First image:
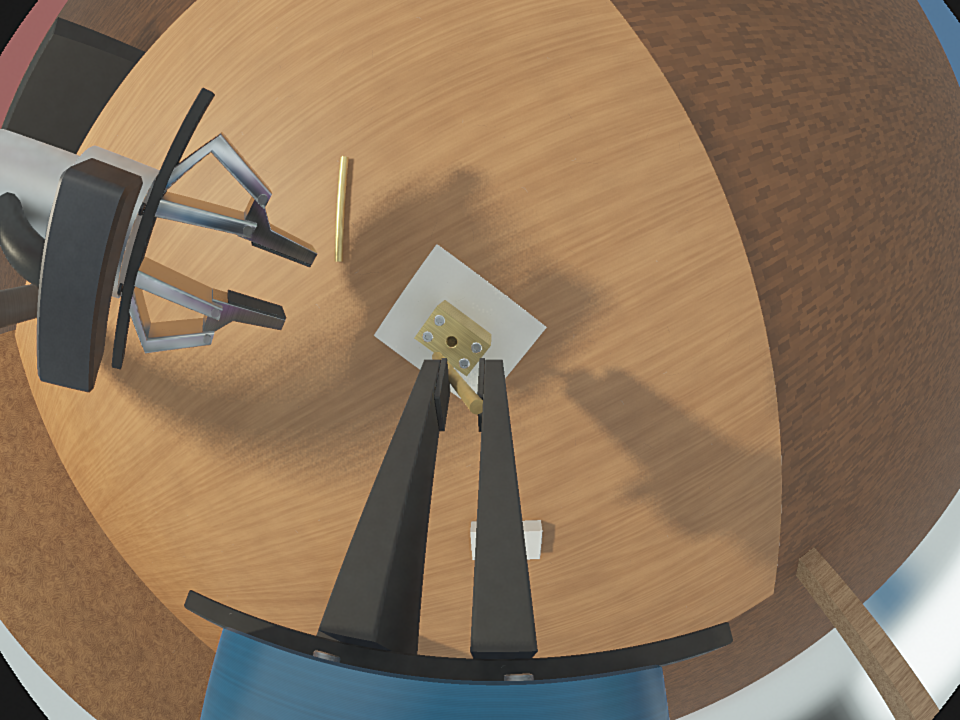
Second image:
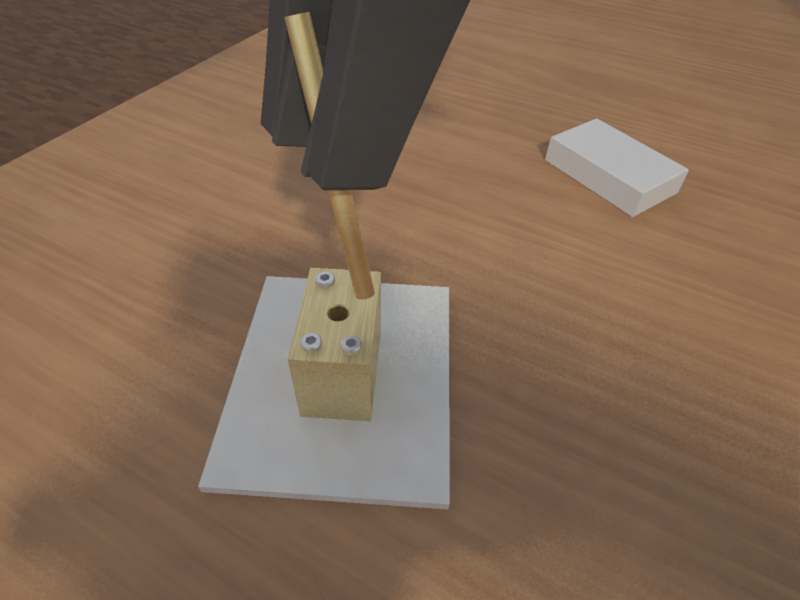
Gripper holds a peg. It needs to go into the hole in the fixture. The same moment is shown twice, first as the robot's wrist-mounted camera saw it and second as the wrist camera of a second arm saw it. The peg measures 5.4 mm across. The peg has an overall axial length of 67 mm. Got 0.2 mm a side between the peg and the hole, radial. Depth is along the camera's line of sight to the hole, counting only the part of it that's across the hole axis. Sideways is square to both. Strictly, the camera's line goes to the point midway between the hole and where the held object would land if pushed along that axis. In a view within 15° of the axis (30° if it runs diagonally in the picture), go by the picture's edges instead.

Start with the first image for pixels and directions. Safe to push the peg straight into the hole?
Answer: No. Tilt the peg's back end 17° left and 11° away from the camera, pivoting on its tip. Move the peg 3 mm right and 8 mm towards the camera. Then guide it straight in.
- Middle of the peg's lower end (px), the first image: (437, 356)
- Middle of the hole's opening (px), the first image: (451, 342)
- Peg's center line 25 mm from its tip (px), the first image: (448, 370)
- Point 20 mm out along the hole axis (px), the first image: (446, 351)
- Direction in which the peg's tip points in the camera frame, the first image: [-0.33, -0.23, 0.91]
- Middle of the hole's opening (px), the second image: (338, 312)
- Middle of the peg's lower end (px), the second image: (365, 294)
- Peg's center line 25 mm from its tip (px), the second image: (343, 206)
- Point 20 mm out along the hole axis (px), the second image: (333, 261)
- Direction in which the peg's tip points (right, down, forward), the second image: [0.18, 0.85, 0.50]
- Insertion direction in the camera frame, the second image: [-0.02, 0.68, 0.73]
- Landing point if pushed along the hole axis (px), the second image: (365, 319)
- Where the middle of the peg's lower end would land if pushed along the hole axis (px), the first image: (440, 351)
